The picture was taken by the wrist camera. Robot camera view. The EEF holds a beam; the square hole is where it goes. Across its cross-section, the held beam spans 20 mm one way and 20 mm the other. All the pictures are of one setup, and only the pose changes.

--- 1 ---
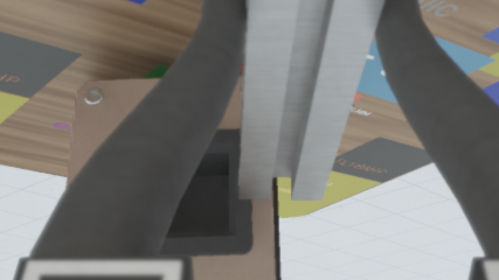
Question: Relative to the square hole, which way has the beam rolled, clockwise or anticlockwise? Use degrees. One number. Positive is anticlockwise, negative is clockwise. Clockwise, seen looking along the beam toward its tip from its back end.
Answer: -2

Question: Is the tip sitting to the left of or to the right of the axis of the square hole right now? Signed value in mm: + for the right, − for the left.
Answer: +23.7

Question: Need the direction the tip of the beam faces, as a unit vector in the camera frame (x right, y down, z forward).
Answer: [-0.05, 0.56, 0.83]

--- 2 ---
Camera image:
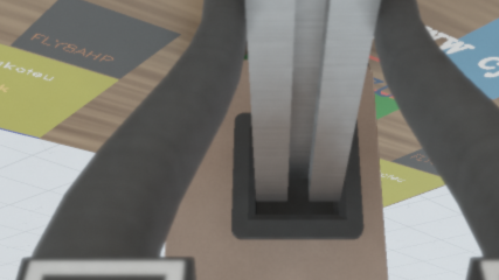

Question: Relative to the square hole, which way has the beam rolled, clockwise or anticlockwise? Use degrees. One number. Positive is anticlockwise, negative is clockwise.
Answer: 0

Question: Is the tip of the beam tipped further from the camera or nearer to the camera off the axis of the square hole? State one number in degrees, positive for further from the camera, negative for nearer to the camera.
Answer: 0

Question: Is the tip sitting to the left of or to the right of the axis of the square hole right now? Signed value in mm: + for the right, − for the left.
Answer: 0.0

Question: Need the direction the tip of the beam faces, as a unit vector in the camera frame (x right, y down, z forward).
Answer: [0.00, 0.56, 0.83]

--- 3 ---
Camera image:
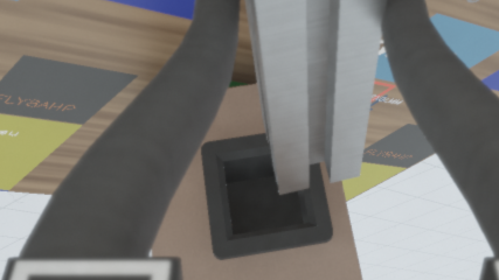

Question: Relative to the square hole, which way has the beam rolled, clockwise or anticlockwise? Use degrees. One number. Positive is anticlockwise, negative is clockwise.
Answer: +3

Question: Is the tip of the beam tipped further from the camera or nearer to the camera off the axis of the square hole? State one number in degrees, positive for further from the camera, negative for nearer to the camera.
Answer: +3

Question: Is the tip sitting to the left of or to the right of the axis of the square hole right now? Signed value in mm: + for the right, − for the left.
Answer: +11.3

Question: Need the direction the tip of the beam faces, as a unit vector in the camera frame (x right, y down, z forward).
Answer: [0.04, 0.52, 0.85]

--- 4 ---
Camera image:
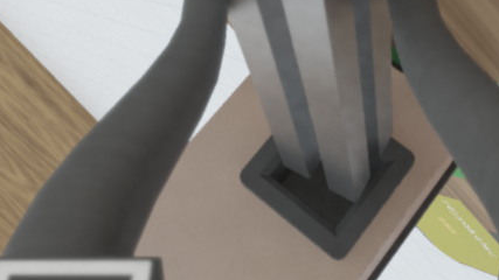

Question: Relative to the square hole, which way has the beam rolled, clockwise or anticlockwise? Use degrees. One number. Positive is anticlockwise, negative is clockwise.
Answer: +9

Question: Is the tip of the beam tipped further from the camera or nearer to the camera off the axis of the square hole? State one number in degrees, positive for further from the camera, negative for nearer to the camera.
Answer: -1

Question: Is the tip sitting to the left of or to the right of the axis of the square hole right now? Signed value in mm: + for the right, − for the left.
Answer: +2.6

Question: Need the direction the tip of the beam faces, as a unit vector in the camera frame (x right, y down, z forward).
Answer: [0.13, 0.53, 0.84]

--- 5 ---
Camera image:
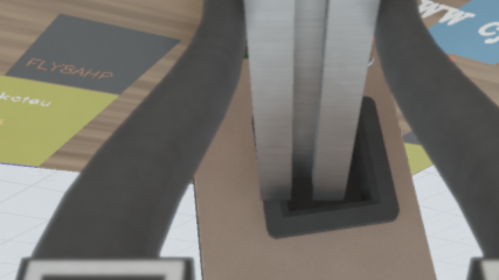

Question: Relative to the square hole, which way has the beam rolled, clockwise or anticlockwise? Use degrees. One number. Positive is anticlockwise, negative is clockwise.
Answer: -8

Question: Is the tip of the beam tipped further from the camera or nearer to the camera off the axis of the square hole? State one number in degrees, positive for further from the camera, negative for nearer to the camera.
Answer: 0

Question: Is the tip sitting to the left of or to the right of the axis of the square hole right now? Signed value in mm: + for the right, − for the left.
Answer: -5.5

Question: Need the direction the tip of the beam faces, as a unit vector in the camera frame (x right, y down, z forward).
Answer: [0.01, 0.56, 0.83]

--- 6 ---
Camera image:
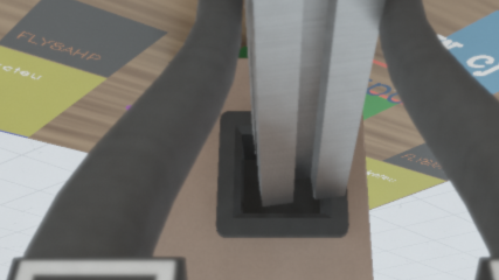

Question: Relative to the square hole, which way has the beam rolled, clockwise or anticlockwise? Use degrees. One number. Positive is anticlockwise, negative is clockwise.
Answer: +8

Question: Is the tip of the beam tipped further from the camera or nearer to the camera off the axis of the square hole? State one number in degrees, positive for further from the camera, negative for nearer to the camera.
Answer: 0

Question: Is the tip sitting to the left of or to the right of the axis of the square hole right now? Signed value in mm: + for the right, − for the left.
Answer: +3.7

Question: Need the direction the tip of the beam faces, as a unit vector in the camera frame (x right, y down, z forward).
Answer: [0.00, 0.56, 0.83]

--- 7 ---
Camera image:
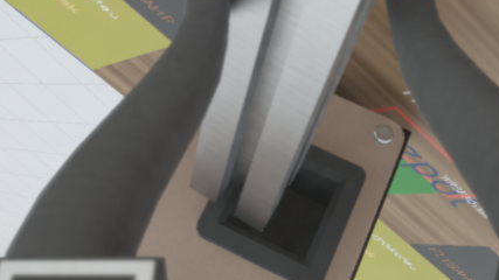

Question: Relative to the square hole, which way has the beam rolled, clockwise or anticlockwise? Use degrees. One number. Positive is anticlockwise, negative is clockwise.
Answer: -5

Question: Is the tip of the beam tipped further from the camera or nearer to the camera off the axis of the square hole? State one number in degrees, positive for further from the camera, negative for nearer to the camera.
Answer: -3

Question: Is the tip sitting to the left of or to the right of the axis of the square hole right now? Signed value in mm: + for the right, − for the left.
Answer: -9.8

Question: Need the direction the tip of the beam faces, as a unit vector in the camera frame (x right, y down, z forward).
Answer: [-0.16, 0.60, 0.78]

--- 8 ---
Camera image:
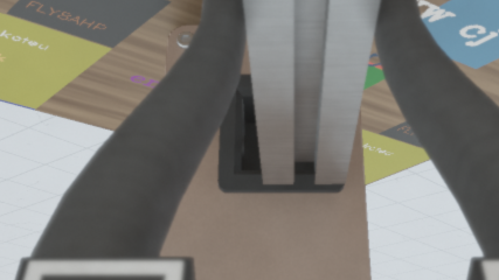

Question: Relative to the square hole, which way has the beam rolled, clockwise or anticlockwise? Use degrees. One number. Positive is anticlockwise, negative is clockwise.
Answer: 0

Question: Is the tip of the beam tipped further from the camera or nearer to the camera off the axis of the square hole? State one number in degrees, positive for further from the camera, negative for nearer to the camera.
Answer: +3

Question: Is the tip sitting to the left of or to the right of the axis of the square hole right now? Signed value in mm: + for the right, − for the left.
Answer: +5.9

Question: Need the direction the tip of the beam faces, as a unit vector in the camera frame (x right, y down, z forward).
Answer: [0.02, 0.52, 0.86]
